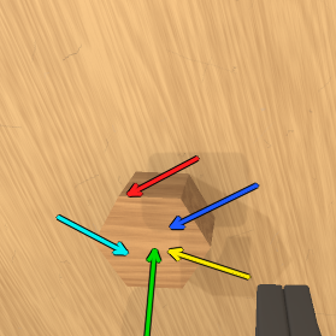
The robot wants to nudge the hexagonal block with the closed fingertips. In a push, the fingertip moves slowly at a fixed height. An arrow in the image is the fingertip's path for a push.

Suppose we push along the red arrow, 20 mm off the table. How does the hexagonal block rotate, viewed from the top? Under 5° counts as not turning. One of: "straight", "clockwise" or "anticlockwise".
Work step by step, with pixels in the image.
The push goes from (196, 158) to (129, 194).
In the image, it goes mostly left.
The center of mass is at (158, 229).
The push's line passes above the center of mass.
Pushing left, above the center of mass, turns it counterclockwise.
Answer: anticlockwise
